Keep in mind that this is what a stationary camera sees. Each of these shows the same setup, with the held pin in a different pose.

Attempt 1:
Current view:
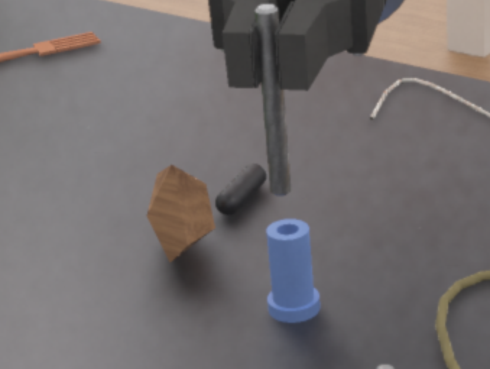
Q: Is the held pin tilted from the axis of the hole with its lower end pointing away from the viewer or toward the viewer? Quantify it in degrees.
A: 0°
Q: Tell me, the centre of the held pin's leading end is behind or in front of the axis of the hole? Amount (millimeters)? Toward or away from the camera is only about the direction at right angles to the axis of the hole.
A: In front, 4.4 mm
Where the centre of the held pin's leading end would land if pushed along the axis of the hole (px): (284, 235)

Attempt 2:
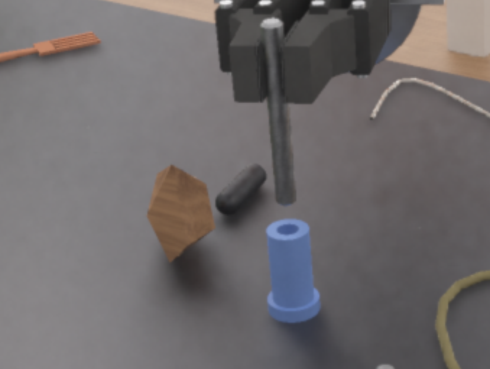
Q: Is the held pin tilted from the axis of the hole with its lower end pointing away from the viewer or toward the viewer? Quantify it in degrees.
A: 0°
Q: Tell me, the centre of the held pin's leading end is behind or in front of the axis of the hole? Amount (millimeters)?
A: Behind, 1.4 mm
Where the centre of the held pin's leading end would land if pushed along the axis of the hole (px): (288, 227)

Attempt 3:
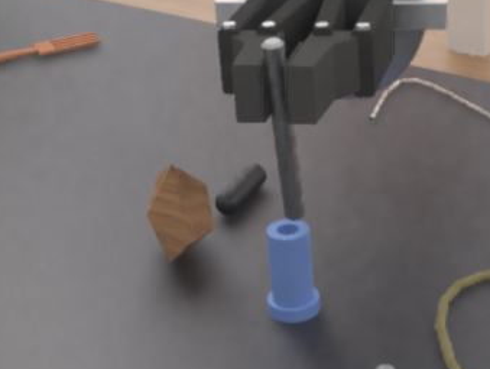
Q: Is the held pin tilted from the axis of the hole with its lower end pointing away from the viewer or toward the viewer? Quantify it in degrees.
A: Away, 3°
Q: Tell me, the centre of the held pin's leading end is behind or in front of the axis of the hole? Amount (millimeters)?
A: In front, 1.6 mm
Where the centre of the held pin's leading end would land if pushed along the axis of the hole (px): (296, 230)

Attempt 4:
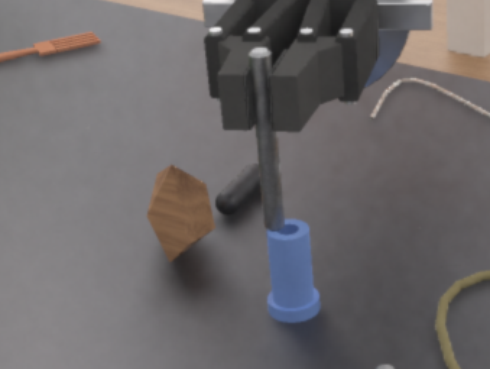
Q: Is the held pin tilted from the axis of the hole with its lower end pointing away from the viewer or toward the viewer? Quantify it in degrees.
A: 0°
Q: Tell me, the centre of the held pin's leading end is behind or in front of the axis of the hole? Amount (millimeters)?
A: Behind, 1.7 mm
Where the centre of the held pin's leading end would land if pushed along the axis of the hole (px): (274, 228)

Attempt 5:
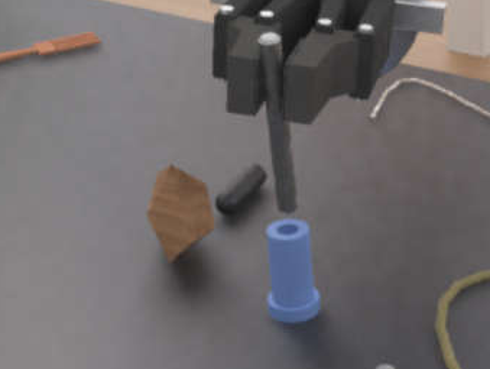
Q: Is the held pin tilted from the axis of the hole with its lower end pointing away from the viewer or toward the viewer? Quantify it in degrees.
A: Away, 6°
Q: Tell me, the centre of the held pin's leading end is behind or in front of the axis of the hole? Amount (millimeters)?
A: In front, 1.2 mm
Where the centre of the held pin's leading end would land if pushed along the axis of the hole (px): (289, 230)

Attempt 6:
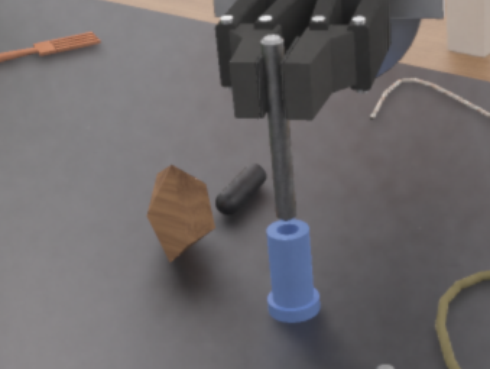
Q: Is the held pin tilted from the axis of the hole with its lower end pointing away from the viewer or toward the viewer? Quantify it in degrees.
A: 0°
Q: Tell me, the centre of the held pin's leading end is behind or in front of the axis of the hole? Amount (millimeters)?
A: 0.0 mm
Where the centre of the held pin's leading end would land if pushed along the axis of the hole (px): (287, 229)

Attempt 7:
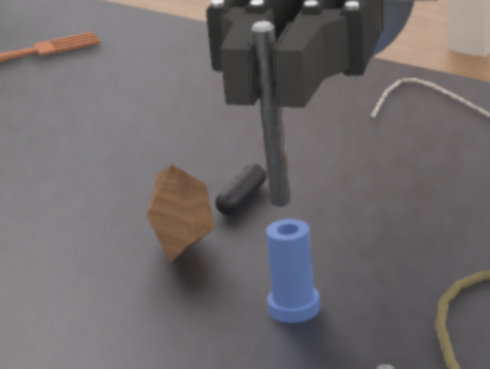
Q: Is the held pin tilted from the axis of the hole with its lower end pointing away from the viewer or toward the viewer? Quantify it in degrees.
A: Away, 2°
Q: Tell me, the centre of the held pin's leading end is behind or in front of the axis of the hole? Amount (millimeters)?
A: In front, 0.2 mm
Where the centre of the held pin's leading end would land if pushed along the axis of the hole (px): (283, 229)

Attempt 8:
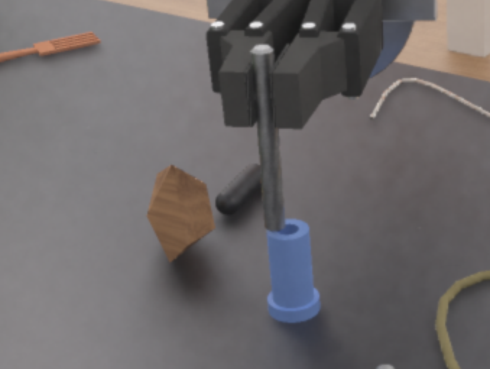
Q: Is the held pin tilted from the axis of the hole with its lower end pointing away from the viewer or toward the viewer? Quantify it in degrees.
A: Toward, 2°
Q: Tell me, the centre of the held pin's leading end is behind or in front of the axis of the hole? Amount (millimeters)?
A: In front, 1.8 mm
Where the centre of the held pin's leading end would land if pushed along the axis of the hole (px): (275, 232)
